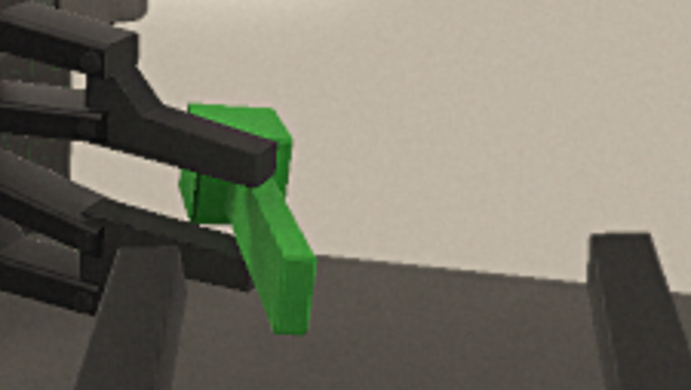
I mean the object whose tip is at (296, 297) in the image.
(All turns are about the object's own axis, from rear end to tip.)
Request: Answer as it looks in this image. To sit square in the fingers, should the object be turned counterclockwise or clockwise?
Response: counterclockwise
